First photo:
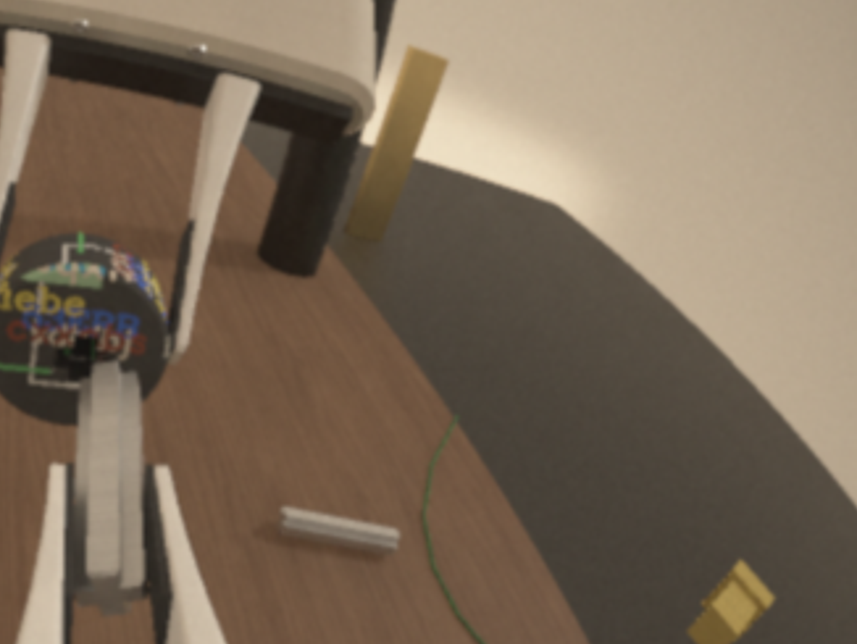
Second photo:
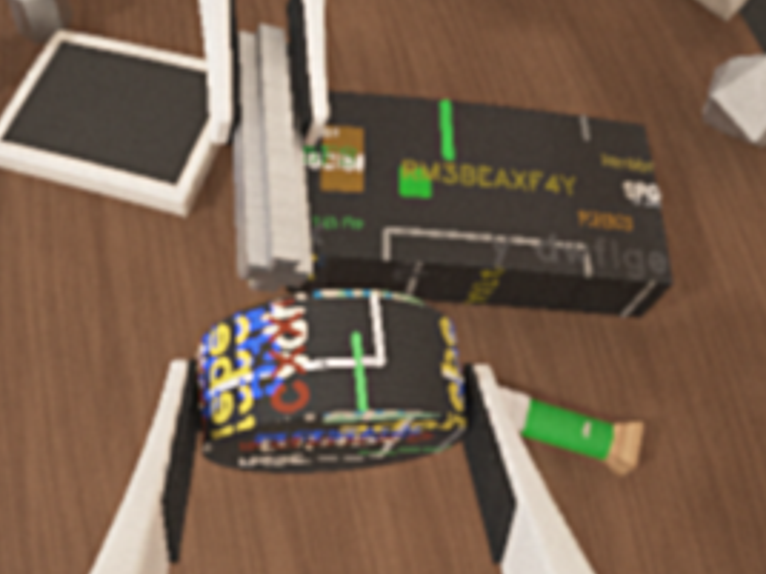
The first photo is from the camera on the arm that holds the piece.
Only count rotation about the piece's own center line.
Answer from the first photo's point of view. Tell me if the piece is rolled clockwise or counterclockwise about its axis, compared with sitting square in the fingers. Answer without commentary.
counterclockwise
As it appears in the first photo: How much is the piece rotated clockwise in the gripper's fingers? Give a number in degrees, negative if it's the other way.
-13
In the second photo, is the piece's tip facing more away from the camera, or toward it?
toward
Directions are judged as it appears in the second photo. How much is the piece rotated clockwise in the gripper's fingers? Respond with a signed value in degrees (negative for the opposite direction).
13
